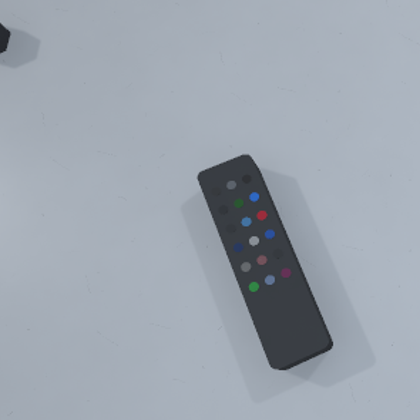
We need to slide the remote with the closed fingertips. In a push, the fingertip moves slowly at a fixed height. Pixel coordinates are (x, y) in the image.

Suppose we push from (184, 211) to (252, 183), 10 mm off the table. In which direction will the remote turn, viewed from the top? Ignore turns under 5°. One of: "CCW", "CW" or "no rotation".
CW
